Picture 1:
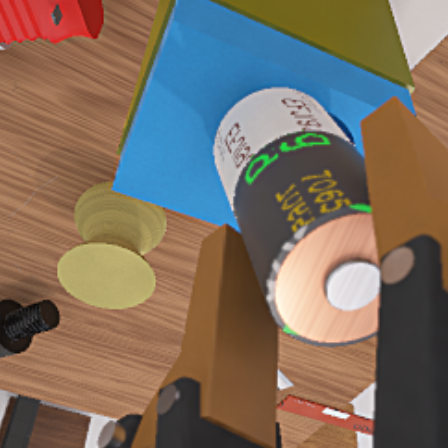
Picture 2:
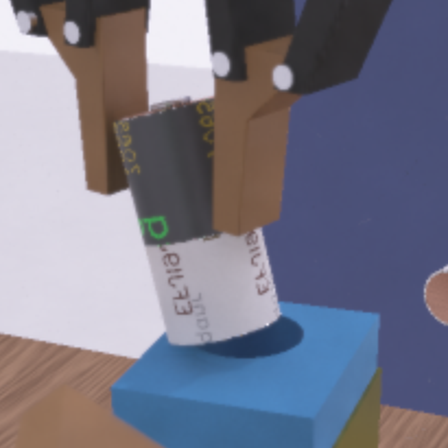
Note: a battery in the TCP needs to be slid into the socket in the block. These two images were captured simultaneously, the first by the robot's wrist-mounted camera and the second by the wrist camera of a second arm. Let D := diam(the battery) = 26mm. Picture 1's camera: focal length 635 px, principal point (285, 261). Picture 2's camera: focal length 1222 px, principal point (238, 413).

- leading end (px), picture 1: (274, 147)
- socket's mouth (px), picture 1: (296, 157)
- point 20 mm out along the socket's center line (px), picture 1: (299, 217)
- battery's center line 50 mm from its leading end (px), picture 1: (351, 282)
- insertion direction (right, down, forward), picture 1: [-0.02, -0.72, 0.70]
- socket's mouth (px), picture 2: (246, 333)
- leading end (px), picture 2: (224, 328)
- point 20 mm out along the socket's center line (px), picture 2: (245, 251)
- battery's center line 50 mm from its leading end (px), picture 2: (171, 106)
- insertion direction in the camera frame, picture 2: [0.01, 0.88, 0.47]
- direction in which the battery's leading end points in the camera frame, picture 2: [0.23, 0.94, 0.27]
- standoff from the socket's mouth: 3.8 mm
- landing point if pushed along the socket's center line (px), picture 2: (225, 343)
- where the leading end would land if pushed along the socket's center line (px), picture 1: (274, 136)
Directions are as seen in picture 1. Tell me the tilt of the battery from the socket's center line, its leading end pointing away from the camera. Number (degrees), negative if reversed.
11.1
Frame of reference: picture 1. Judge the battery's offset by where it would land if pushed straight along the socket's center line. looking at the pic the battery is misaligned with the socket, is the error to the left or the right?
to the left
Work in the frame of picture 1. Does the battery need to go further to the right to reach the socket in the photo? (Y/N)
Y
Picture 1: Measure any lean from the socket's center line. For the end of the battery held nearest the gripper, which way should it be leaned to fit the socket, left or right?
left
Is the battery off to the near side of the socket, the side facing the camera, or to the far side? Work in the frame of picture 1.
near
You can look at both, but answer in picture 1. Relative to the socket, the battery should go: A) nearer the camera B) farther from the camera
B
